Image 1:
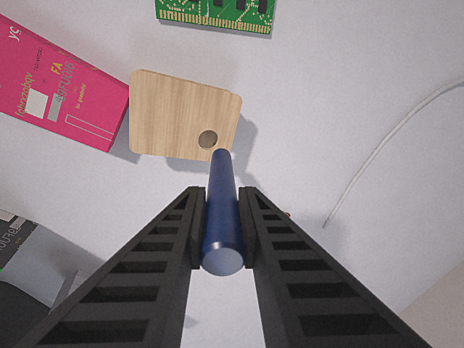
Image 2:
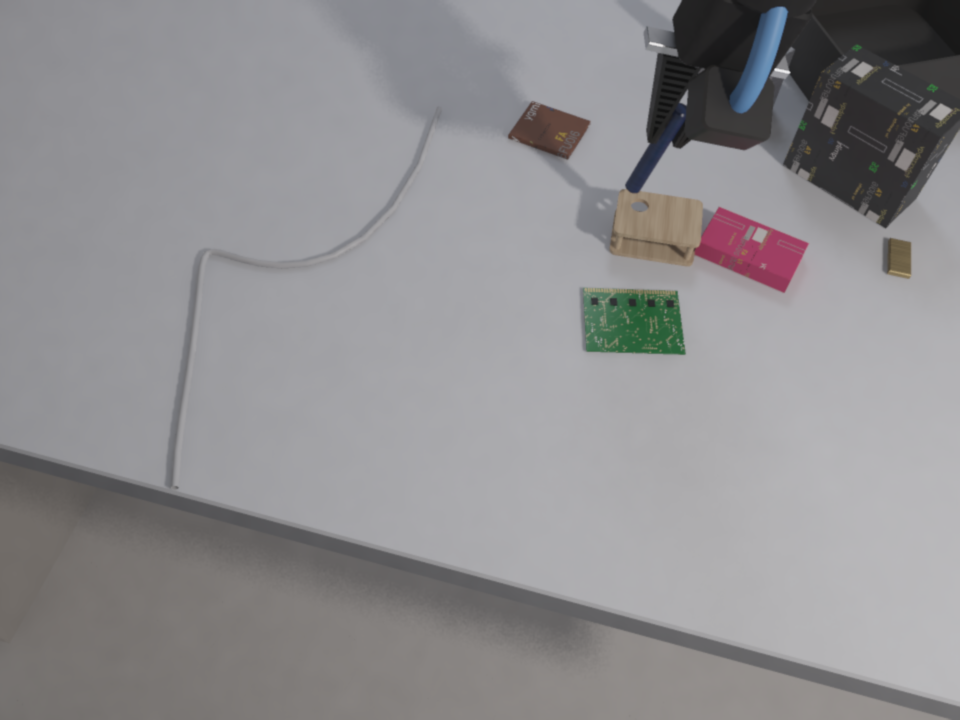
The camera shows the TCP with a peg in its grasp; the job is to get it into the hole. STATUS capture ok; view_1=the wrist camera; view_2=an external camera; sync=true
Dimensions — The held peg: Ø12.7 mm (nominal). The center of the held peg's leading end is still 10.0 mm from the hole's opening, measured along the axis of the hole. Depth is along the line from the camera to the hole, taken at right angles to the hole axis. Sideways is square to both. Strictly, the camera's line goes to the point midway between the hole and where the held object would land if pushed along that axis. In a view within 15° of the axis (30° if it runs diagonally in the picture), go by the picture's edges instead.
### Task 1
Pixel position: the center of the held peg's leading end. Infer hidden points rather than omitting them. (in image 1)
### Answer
[221, 157]
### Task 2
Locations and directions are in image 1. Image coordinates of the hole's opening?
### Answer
[208, 140]
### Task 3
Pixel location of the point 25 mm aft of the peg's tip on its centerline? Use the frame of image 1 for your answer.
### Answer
[221, 172]
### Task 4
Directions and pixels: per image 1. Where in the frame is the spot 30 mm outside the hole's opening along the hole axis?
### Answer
[218, 158]
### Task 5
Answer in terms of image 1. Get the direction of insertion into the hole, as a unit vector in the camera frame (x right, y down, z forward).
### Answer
[-0.26, -0.50, 0.83]
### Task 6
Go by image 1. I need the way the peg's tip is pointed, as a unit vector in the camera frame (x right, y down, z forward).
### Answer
[-0.04, -0.44, 0.90]
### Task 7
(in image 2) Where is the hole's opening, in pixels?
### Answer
[639, 205]
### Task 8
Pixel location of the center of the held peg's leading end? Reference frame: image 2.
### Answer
[632, 188]
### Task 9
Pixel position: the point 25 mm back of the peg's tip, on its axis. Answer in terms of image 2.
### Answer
[645, 166]
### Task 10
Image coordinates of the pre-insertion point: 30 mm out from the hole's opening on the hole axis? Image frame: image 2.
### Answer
[646, 176]
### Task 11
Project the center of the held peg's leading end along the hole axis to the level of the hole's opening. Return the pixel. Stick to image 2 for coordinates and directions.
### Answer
[630, 197]
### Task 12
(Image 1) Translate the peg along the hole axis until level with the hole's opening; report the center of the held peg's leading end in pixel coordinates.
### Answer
[218, 151]
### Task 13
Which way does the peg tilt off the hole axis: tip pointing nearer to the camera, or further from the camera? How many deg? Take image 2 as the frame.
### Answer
0.9° further
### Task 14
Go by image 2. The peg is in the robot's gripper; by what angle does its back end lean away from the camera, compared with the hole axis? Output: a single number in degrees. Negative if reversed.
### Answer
-0.9
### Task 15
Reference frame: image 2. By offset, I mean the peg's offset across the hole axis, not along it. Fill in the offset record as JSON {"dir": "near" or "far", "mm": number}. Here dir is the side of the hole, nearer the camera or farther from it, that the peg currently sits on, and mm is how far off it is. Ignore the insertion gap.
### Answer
{"dir": "far", "mm": 6.0}
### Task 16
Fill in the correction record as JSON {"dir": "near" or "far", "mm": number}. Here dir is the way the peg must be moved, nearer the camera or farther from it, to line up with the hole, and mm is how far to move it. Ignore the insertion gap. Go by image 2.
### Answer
{"dir": "near", "mm": 6.0}
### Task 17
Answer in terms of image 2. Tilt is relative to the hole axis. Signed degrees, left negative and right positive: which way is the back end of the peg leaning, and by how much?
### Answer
+13.7°
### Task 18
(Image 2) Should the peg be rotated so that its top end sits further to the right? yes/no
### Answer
no
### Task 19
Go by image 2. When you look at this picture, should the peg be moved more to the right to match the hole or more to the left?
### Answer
right
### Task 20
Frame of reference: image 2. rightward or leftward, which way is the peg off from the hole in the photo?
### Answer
leftward
